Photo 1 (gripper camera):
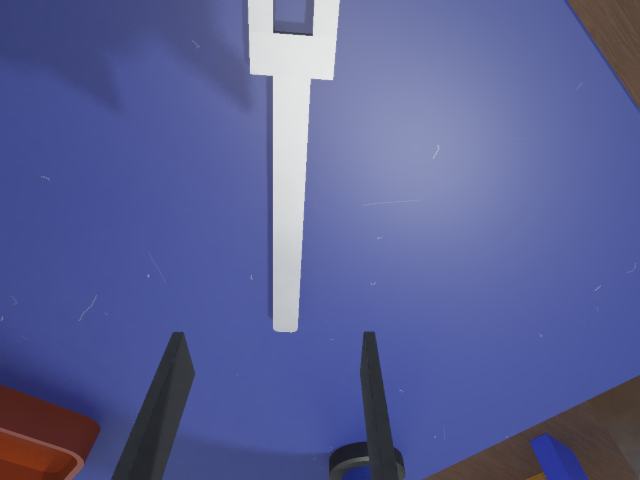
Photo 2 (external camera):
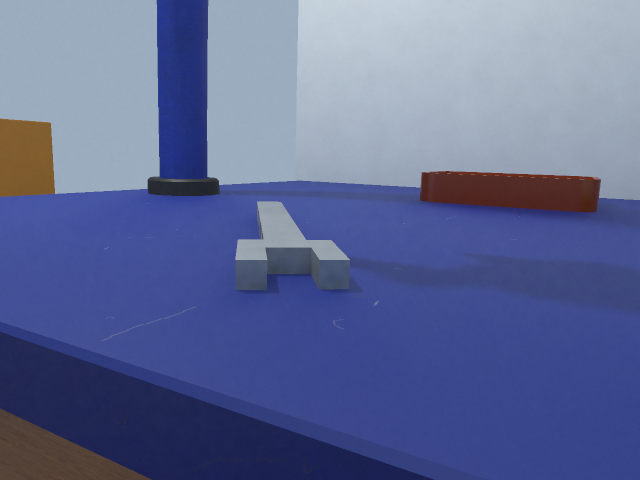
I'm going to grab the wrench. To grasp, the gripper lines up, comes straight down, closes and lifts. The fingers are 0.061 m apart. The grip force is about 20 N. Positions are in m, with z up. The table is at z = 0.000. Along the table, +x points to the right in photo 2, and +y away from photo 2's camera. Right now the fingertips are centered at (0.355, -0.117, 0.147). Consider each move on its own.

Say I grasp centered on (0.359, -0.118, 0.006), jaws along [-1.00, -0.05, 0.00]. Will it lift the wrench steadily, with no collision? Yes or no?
Yes

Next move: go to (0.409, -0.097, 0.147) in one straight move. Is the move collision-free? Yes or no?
Yes

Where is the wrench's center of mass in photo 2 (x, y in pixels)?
(277, 231)

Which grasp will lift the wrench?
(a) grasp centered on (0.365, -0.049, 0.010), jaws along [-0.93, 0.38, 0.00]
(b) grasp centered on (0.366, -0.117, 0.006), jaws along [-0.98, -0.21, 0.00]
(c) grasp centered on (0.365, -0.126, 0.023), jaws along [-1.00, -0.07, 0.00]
(b)

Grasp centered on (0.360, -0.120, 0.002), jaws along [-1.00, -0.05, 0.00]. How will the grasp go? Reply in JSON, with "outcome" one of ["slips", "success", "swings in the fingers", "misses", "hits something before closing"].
{"outcome": "success"}

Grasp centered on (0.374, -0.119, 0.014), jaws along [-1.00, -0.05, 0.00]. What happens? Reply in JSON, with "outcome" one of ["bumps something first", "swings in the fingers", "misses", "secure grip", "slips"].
{"outcome": "misses"}

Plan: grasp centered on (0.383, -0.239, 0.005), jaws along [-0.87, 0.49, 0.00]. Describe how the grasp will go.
A finger hits the wrench on the way in.

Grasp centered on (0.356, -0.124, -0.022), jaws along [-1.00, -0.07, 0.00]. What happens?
A finger hits the table on the way in.
